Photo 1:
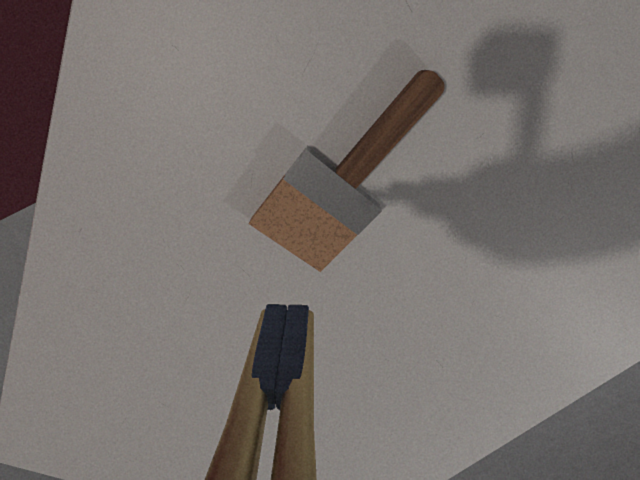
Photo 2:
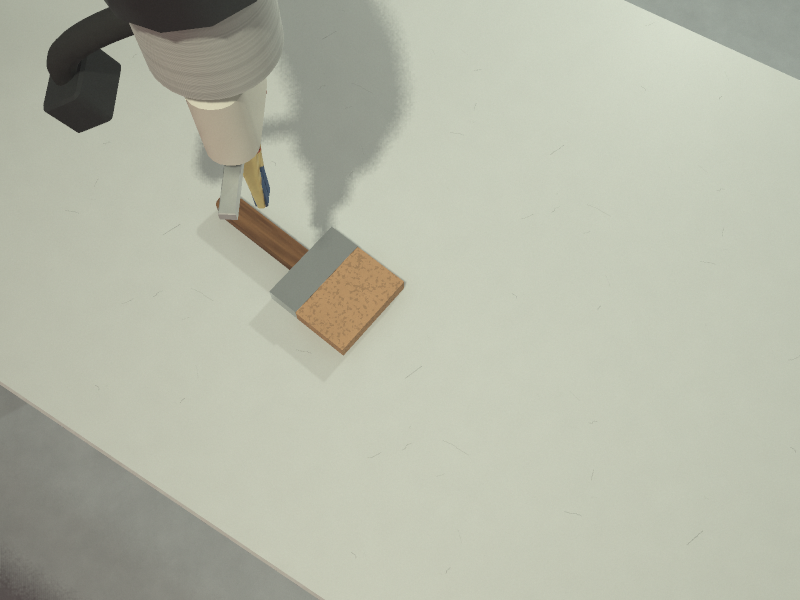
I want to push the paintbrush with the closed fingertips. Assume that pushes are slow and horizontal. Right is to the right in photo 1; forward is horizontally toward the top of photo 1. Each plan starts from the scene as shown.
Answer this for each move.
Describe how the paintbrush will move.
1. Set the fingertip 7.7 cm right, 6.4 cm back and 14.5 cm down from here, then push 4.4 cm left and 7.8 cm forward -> It slides, and turns counterclockwise by about 35° (seen from above).
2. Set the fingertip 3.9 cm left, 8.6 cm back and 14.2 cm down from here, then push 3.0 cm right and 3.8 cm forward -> It slides along with almost no turn.
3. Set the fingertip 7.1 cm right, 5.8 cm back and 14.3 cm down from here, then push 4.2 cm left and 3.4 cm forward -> It slides along with almost no turn.
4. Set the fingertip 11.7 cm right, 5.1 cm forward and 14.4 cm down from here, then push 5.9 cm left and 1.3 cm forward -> It slides, and turns counterclockwise by about 15° (seen from above).
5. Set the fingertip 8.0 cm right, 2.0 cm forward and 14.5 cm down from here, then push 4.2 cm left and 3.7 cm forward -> It slides, and turns counterclockwise by about 25° (seen from above).
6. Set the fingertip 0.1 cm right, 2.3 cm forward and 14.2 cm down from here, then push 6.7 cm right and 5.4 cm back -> It slides, and turns clockwise by about 45° (seen from above).
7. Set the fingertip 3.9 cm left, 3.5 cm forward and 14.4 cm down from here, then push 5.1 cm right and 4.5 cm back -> It slides along with almost no turn.
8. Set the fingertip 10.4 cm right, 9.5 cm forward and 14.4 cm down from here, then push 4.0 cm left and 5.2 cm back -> It slides along with almost no turn.
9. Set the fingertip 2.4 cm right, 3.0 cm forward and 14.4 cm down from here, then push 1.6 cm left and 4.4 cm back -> It slides, and turns counterclockwise by about 10° (seen from above).
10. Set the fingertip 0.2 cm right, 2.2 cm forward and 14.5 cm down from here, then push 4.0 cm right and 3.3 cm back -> It slides, and turns clockwise by about 25° (seen from above).
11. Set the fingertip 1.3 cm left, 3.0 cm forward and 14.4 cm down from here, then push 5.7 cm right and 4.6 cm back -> It slides, and turns clockwise by about 35° (seen from above).
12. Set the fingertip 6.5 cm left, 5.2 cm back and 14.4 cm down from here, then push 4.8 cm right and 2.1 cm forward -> It slides along with almost no turn.
